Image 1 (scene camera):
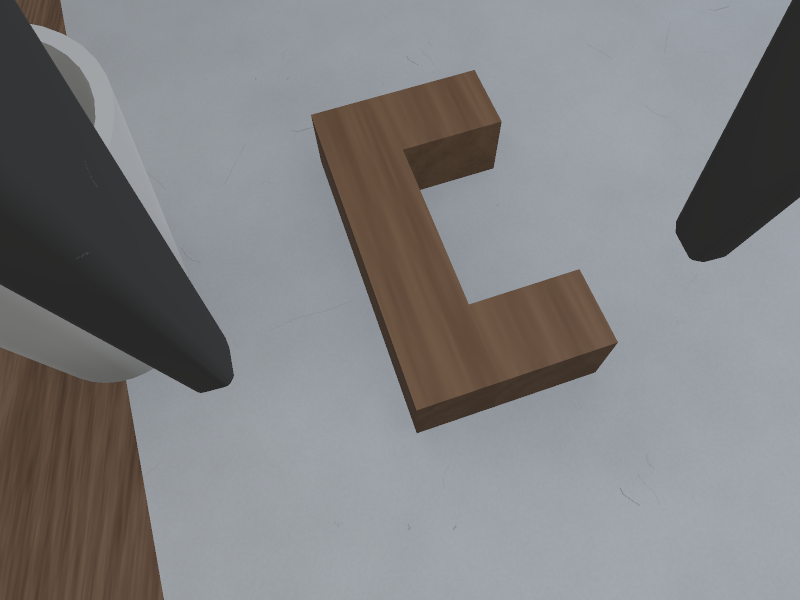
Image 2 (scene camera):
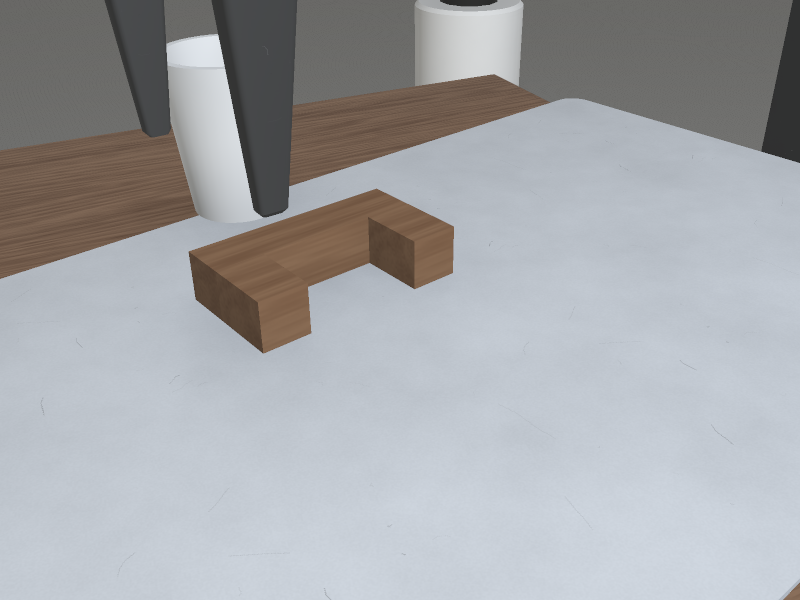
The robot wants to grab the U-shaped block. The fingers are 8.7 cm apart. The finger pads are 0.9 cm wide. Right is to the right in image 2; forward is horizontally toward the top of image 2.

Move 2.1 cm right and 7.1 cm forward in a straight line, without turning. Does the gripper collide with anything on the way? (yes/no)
yes
